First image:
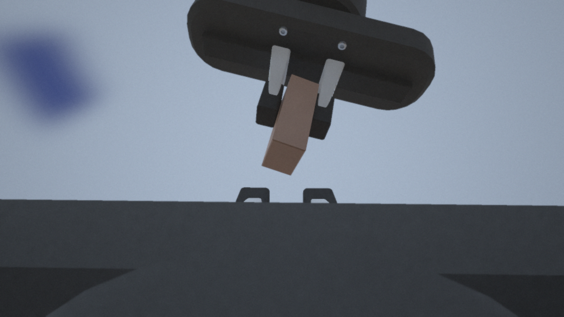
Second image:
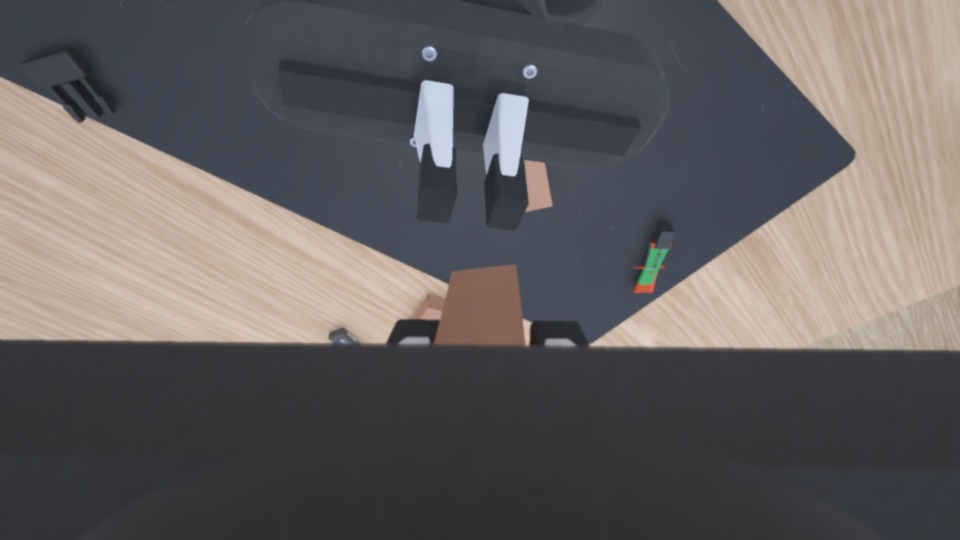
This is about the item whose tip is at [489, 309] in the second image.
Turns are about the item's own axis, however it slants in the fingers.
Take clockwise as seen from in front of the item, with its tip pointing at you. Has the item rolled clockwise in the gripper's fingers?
Yes

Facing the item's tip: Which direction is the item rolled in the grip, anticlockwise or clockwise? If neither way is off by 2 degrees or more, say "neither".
Clockwise

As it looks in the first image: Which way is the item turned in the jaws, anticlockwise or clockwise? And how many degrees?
7.5 degrees clockwise
